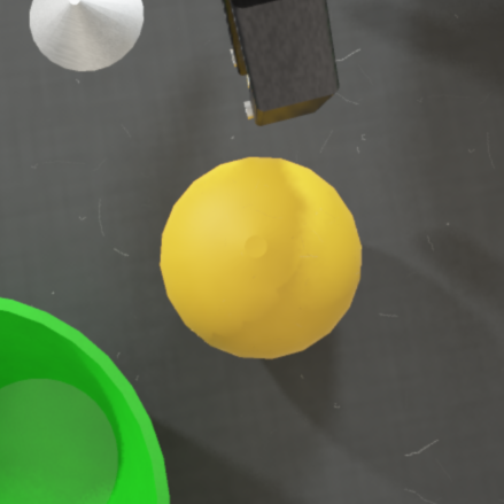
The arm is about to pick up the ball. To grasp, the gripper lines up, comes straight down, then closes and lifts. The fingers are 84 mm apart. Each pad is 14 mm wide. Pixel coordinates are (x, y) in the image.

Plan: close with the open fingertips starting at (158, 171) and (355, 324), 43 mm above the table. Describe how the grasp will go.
It's held firmly, and lifts cleanly.
